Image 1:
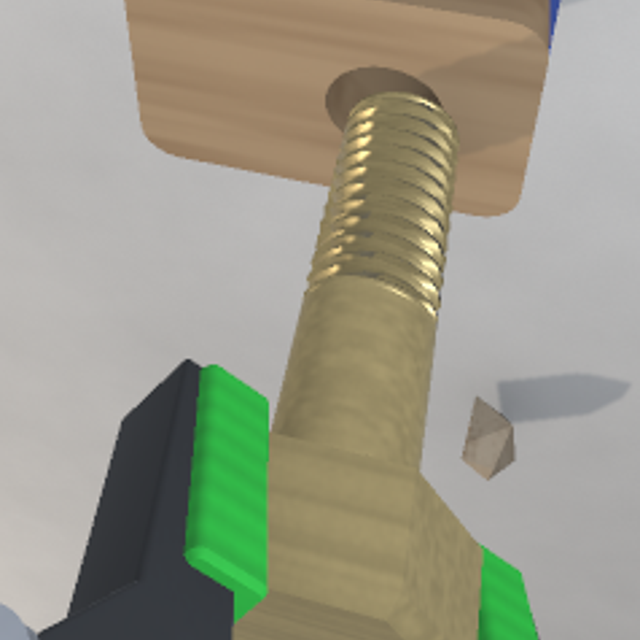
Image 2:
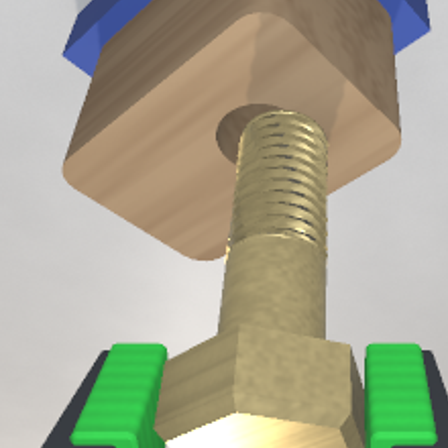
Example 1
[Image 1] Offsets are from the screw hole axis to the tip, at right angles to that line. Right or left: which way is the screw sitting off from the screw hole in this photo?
right

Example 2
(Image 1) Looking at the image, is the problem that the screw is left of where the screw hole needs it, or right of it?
It's right of it.

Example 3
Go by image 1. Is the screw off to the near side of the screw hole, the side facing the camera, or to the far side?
far

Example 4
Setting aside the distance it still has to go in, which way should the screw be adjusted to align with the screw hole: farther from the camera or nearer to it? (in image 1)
Nearer

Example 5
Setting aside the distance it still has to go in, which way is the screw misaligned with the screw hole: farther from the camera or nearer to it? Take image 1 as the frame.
Farther
